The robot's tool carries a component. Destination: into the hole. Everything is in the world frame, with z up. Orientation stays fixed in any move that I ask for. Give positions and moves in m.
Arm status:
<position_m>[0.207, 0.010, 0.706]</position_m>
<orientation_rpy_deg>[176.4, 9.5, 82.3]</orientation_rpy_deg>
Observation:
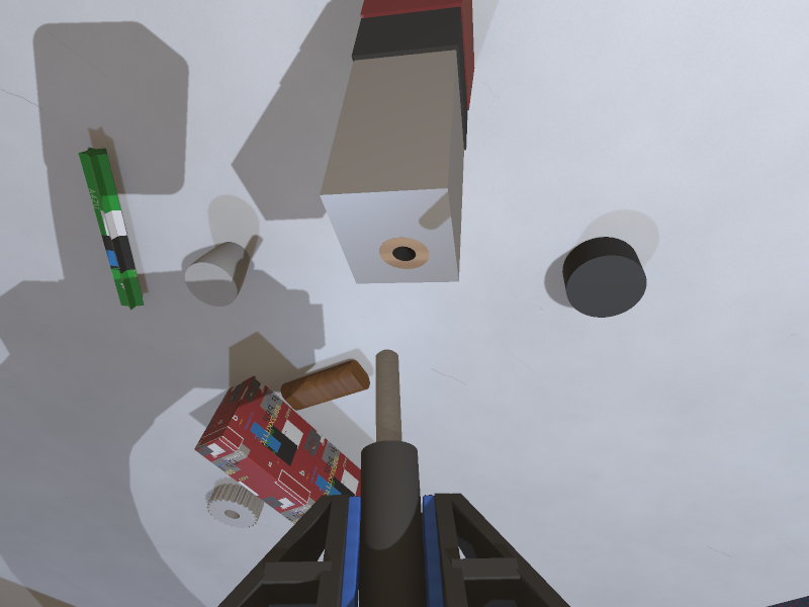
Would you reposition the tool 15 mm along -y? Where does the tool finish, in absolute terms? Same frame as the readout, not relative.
[0.207, -0.005, 0.706]

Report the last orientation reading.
[176.4, 9.5, 82.3]
